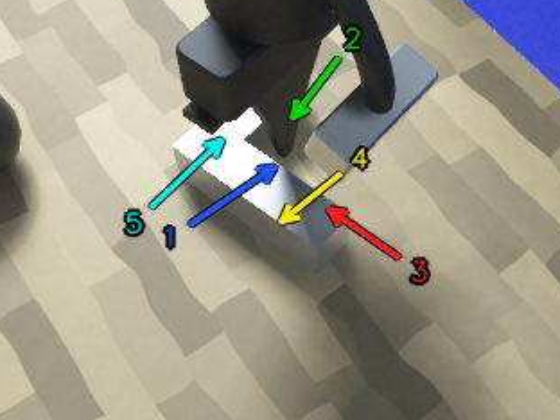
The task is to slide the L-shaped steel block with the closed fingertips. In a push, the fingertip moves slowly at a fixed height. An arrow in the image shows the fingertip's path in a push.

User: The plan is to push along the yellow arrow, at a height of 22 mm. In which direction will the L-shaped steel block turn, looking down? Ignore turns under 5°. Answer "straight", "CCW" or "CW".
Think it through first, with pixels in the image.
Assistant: The push goes from [339, 174] to [282, 220].
In the image, it goes mostly left.
The center of mass is at [260, 162]. Projected to the push's height, it's at [259, 155].
The push's line passes below the center of mass.
Pushing left, below the center of mass, turns it clockwise.
Answer: CW
